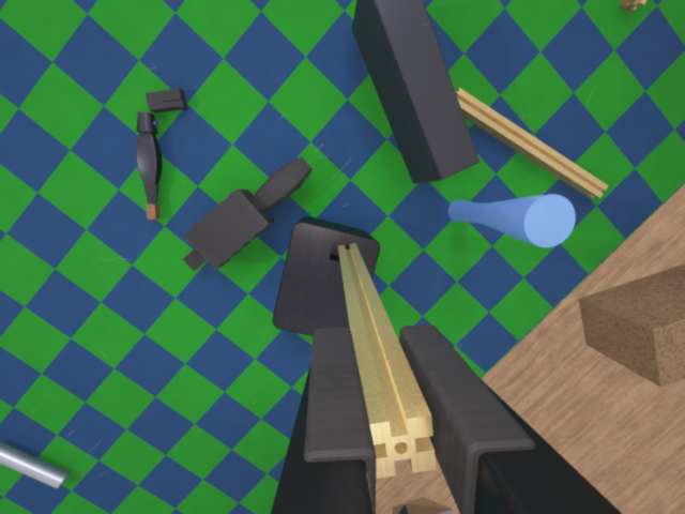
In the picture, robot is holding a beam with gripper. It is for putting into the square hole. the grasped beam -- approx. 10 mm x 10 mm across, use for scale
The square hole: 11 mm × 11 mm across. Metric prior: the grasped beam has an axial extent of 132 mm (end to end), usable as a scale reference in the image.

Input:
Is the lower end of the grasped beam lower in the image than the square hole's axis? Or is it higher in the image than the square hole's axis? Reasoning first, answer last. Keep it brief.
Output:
Leading end at (347, 253), square hole at (340, 252)
Gap along the axis ≈ 10.9 mm
Pushed straight in, it lands at (346, 249)
Its miss has a component of 2.7 px up in the image
Scale that way ≈ 1.66 px/mm
Offset = 2.7 / 1.66 = 1.6 mm
Answer: Higher
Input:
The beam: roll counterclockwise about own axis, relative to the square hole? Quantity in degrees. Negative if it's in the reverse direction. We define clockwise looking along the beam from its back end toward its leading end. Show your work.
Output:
Across its leading end, its midline runs from (339, 254) to (356, 251)
Matched to the square hole, that would run from (339, 251) to (356, 255)
So it's rolled about 22° counterclockwise
Answer: 22
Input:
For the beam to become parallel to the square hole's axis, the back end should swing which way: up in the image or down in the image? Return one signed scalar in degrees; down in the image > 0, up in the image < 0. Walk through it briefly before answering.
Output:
Leading end at (347, 253)
50 mm back along its center line: (355, 280)
If it were straight, that would be at (357, 275)
The difference has a component of 5.1 px down in the image
At about 2.4 px/mm, that's 5.1 / 2.4 = 2.1 mm
Its back end leans asin(2.1 / 50) = 2° that way, so its leading end points up in the image
Answer: -2
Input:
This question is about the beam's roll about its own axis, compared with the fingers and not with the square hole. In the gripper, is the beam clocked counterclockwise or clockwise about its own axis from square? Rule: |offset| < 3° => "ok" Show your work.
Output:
Across its leading end, its midline runs from (339, 254) to (356, 251)
Square in the fingers, that would run from (338, 253) to (356, 253)
So it's rolled about 8° counterclockwise
Answer: Counterclockwise
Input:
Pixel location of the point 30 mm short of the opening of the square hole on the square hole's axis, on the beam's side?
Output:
(343, 263)
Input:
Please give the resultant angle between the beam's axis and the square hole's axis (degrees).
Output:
3
